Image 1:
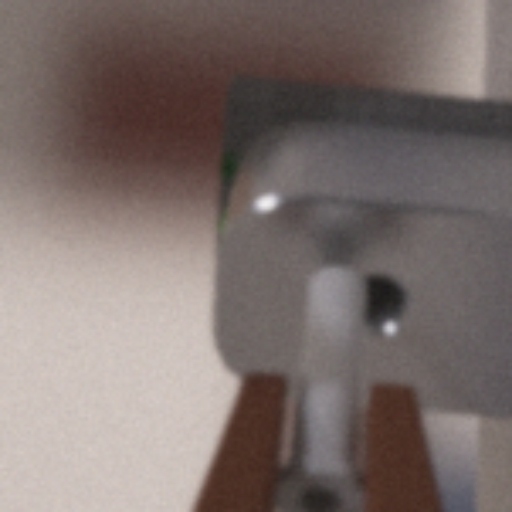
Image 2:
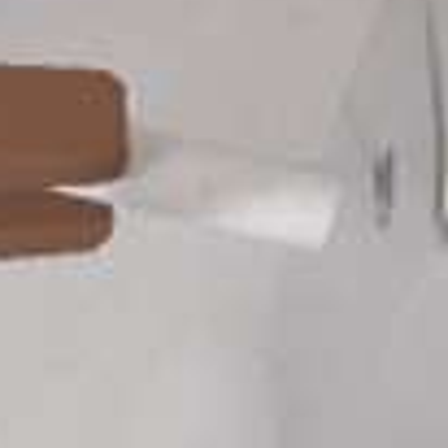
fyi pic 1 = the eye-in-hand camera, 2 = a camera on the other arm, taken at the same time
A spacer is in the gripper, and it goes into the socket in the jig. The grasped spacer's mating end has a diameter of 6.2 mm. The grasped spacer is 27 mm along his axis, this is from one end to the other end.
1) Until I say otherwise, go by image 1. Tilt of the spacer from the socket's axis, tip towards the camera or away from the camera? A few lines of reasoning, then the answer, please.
If it were straight, the spacer would be seen about 29° from end-on
It's seen about 45° from end-on
Its rear end leans 45 - 29 = 16° away from the camera, so its tip points towards the camera
Answer: towards

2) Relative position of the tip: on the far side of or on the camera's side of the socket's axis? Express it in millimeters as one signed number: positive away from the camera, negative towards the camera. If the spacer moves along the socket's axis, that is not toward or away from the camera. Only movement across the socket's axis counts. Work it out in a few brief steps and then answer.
Image 1: tip at (337, 287), socket at (377, 305)
Image 2: tip at (329, 212), socket at (383, 180)
Let g be the gap along the axis, d the offset away from image 1's camera, and s the offset to the right in image 1
s ≈ -4.4 mm
In image 1 it looks -1.8 mm out along the axis: 0.5 g + 0.87 d + 0.03 s = -1.8
In image 2 it looks 4.0 mm out along the axis: 0.98 g + 0.09 d + 0.17 s = 4.0
Solving: g = 5.3 mm, d = -5.0 mm
Answer: -5.0

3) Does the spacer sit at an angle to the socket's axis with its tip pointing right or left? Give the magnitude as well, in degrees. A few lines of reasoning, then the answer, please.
Tip at (337, 287)
20 mm back along its center line: (325, 435)
If it were straight, that would be at (331, 392)
The difference has a component of 4.5 px left
At about 10.58 px/mm, that's 4.5 / 10.58 = 0.4 mm
Its rear end leans asin(0.4 / 20) = 1° that way, so its tip points right
Answer: 1° right
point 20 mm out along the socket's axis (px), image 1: (376, 406)
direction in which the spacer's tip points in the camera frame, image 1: [0.03, -0.60, 0.80]
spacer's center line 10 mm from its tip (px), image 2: (199, 181)
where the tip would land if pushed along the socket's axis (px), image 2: (400, 210)
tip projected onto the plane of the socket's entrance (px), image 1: (339, 264)

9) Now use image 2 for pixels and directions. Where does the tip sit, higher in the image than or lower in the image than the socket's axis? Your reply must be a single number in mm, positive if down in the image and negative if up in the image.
2.3

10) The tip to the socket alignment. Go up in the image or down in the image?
up
